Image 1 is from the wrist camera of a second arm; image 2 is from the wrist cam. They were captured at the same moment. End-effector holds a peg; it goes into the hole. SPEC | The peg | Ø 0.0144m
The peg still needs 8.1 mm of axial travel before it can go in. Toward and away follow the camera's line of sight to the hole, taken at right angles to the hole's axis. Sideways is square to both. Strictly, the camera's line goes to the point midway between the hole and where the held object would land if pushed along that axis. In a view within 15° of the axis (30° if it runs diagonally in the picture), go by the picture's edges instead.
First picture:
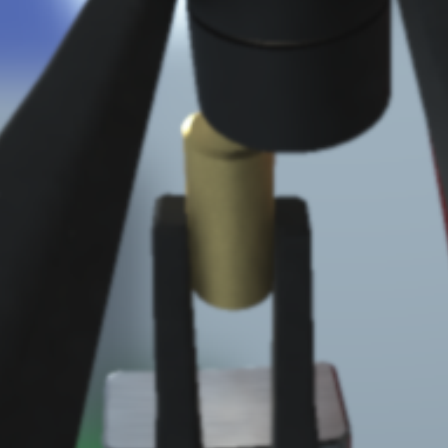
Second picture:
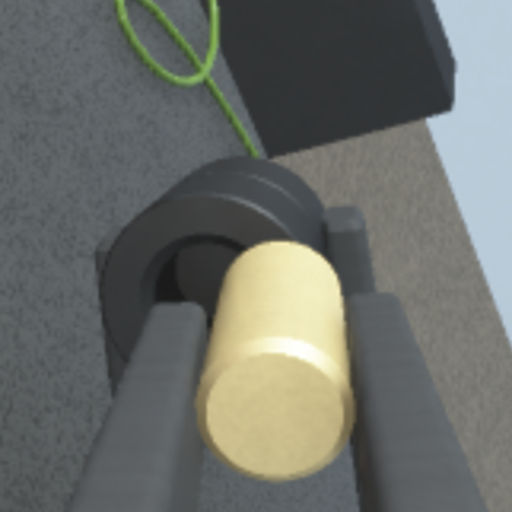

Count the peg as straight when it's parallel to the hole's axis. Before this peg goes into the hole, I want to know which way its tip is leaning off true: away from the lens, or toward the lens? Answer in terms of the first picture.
Away from the lens
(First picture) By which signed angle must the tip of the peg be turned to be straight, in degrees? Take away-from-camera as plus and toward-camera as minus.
-3°
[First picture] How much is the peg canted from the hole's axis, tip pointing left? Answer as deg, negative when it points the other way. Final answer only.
-4
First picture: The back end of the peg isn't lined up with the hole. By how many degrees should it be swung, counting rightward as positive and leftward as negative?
+4°
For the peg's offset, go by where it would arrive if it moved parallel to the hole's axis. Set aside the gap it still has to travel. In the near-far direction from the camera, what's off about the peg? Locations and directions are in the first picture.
It's too far from the camera.
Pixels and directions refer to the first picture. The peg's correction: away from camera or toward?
Toward the camera.
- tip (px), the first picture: [228, 127]
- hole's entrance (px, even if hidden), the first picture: [294, 93]
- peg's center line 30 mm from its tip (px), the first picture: [232, 254]
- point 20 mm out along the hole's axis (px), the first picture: [301, 185]
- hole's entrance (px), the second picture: [207, 301]
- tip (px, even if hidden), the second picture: [280, 296]
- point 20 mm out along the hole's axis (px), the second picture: [180, 343]
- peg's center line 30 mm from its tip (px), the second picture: [276, 381]
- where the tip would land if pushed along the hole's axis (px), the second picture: [286, 281]
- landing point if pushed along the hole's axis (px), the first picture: [224, 88]
